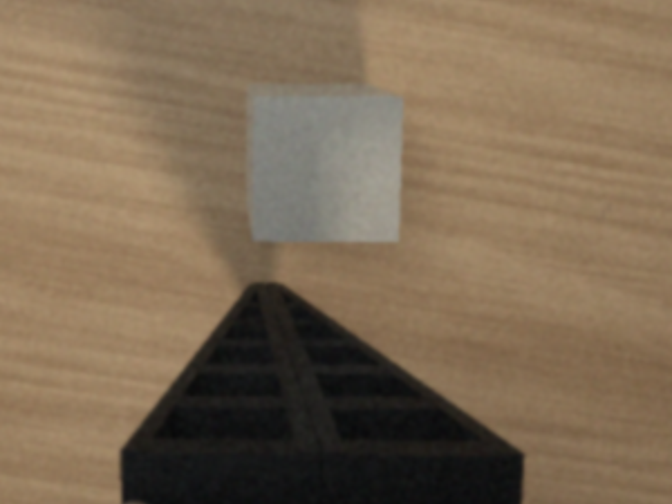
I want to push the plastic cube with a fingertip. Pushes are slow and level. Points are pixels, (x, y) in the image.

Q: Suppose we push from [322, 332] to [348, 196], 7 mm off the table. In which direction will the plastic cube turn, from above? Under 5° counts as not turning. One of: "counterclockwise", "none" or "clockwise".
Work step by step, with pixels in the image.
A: In the image, it goes mostly up.
The center of mass is at [316, 155]. Projected to the push's height, it's at [311, 150].
The push's line passes right of the center of mass.
Pushing up, right of the center of mass, turns it counterclockwise.
Answer: counterclockwise
